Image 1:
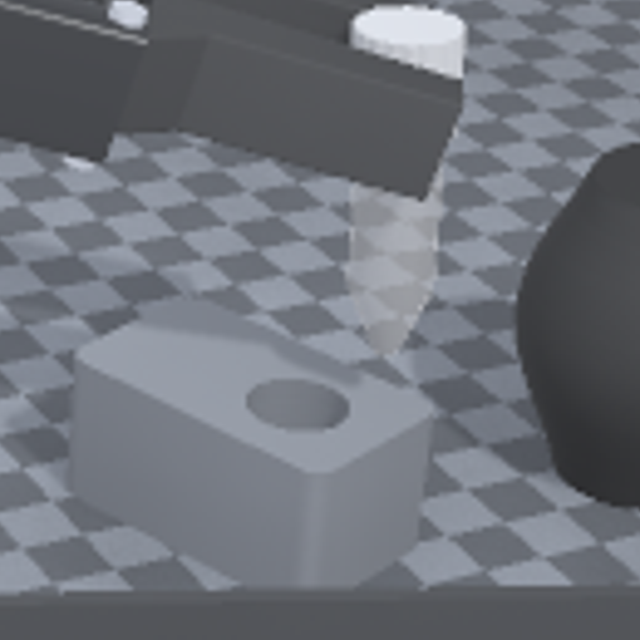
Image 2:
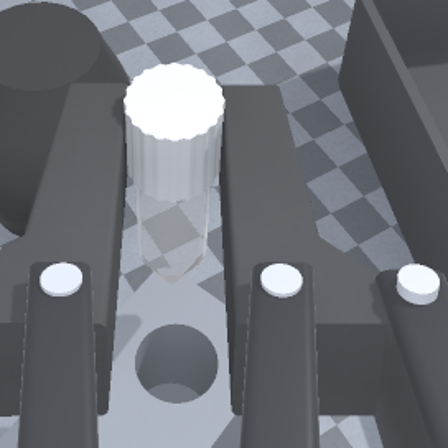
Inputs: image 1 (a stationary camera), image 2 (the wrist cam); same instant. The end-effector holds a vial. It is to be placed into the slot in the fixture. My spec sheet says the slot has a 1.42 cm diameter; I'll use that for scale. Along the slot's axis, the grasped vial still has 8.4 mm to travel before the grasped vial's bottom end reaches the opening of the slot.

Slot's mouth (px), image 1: [297, 404]
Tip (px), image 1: [385, 353]
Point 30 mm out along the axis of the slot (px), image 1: [319, 207]
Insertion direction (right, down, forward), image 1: [-0.02, 0.87, 0.49]
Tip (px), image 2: [171, 277]
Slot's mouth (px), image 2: [176, 362]
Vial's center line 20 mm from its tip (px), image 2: [172, 210]
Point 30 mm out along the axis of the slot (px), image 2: [186, 259]
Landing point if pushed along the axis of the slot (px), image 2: [169, 304]
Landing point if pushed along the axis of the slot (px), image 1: [378, 407]
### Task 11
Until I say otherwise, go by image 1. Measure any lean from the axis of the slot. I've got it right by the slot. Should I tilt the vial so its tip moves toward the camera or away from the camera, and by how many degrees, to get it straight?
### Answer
Tip away from the camera, 2°
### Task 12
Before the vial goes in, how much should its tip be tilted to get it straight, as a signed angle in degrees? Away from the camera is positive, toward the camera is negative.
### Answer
+2°
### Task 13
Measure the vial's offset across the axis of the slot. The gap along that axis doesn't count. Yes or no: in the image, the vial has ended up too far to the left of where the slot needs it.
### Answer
No
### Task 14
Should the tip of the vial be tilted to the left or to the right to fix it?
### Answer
The tip should be tilted to the left.
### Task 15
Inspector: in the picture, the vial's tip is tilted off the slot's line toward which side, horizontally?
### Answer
Right
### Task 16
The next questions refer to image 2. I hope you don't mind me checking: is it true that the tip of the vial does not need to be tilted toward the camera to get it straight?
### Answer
No
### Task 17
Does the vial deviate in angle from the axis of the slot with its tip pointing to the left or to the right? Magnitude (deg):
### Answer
2 degrees right
